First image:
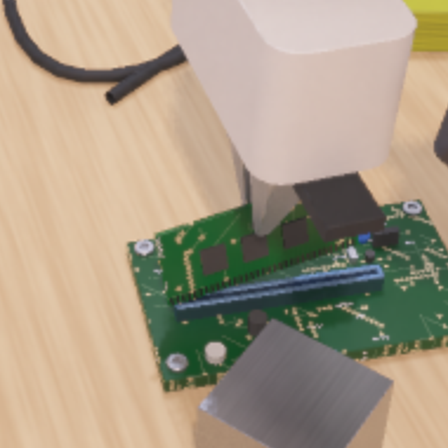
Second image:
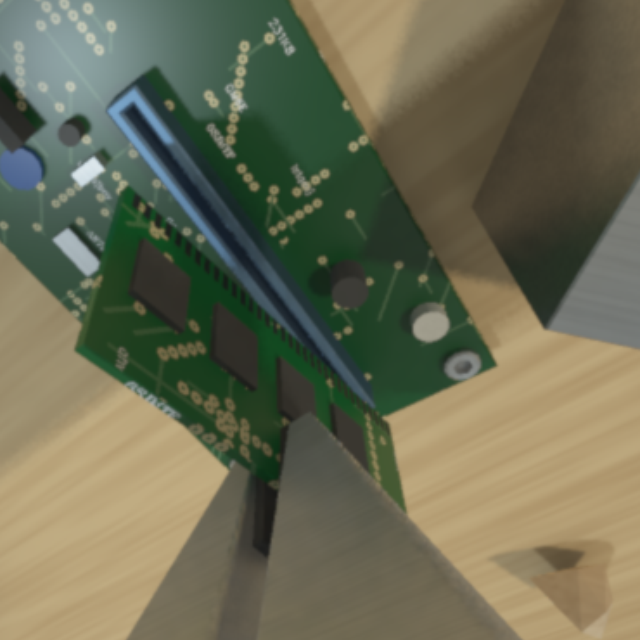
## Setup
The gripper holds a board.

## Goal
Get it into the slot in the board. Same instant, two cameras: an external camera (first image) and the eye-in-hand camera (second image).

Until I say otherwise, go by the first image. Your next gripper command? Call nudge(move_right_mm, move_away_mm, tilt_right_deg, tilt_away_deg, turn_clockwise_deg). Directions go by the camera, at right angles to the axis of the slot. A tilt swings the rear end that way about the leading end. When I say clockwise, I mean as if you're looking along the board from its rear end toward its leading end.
nudge(5.4, 1.8, 8, 0, 6)
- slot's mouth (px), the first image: x=279, y=285
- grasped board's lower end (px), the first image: x=264, y=274
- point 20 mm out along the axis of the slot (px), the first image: x=283, y=243
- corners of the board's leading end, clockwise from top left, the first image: x=171, y=303, x=353, y=242, x=355, y=246, x=172, y=306
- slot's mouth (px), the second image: x=260, y=281
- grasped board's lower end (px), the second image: x=277, y=326
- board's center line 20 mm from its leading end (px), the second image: x=281, y=417
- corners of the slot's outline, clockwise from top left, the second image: x=127, y=119, x=137, y=111, x=359, y=403, x=350, y=407
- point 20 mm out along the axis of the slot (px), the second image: x=256, y=349
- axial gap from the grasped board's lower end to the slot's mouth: 7 mm
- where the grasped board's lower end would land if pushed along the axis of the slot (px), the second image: x=277, y=306
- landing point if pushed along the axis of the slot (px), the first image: x=263, y=287
